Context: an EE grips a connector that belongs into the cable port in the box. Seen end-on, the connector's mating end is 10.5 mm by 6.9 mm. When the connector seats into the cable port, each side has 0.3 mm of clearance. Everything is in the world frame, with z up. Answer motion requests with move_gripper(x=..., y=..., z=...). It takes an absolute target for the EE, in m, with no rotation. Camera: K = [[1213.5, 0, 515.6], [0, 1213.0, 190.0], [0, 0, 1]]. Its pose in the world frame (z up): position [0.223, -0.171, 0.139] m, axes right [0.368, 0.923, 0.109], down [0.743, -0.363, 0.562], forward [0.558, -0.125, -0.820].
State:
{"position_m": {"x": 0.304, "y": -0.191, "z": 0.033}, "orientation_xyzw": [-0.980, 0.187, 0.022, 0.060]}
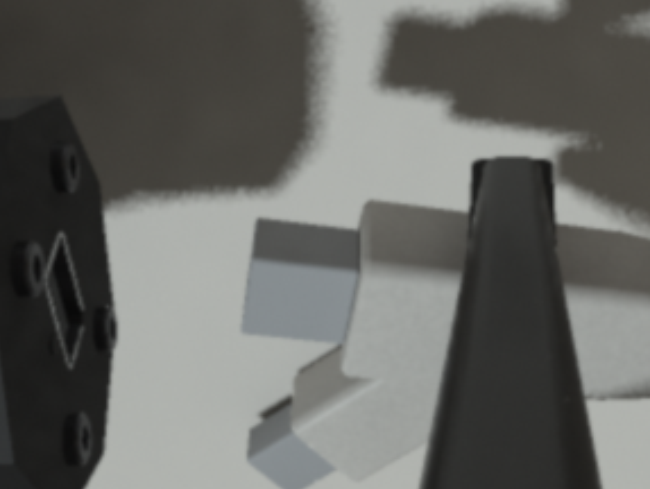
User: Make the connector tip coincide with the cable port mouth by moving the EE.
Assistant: move_gripper(x=0.297, y=-0.207, z=0.035)
